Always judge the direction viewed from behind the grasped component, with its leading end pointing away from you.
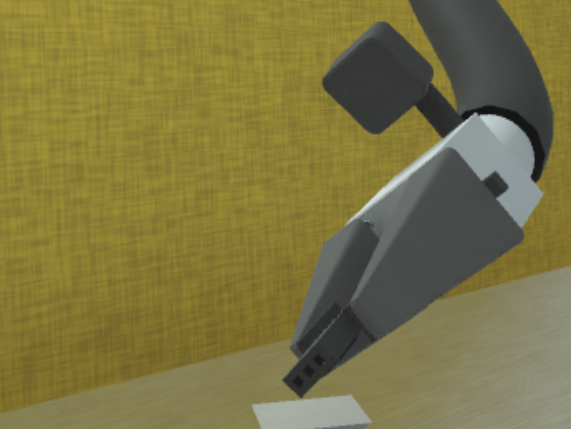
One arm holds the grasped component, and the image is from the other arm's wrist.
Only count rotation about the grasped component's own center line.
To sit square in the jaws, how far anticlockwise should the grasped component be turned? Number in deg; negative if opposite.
9
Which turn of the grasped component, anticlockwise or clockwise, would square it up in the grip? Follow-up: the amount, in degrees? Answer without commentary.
Anticlockwise, 9°
